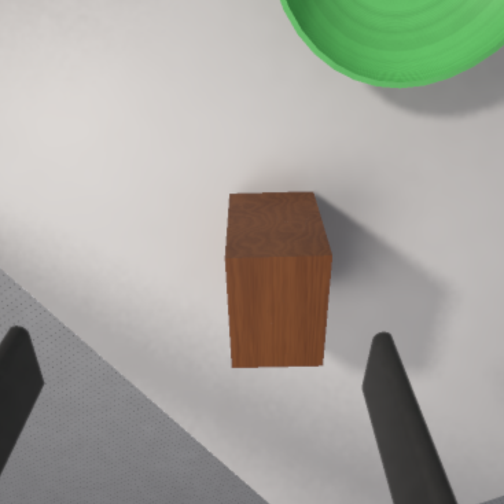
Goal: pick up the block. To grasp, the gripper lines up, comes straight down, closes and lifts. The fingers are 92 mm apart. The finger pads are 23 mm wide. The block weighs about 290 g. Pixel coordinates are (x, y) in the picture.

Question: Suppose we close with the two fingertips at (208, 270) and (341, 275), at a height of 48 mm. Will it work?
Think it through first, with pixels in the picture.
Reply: Way in: clear.
The fingers overlap it by 45 mm from their tips.
Width at the pads: 61 mm
Once gripped, the pads press on it head-on.
Weight: about 290 g
Center of mass: (274, 276), 3 mm horizontally from the middle of where it's gripped
The pads can hold that.
Answer: Yes.
